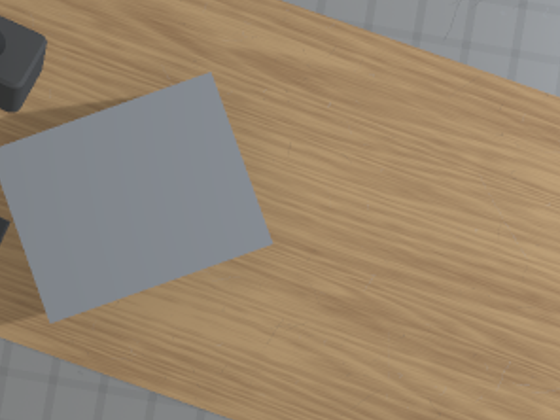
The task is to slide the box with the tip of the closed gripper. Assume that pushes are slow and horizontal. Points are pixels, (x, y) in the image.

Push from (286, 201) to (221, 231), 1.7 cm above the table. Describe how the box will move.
It slides, and turns clockwise by about 15° (seen from above).
